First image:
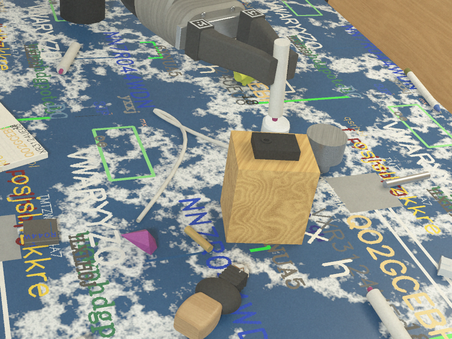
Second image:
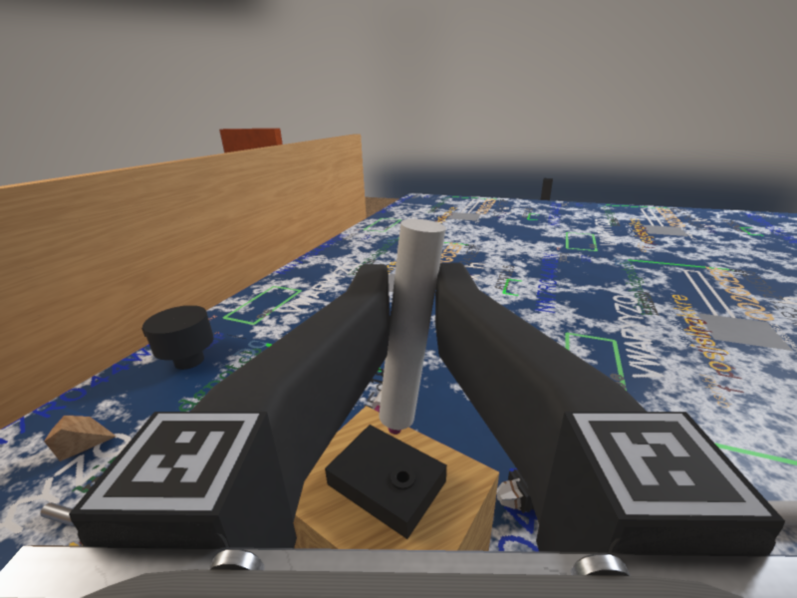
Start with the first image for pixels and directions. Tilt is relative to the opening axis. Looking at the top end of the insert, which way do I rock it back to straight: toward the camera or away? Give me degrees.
Away from the camera, 6.1°
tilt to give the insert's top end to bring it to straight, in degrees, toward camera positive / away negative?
-6.1°
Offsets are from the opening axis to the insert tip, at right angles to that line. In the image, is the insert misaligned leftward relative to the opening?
No
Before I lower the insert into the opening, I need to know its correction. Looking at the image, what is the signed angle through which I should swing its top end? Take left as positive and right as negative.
-4.7°
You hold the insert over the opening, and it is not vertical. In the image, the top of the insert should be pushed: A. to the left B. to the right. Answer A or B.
B
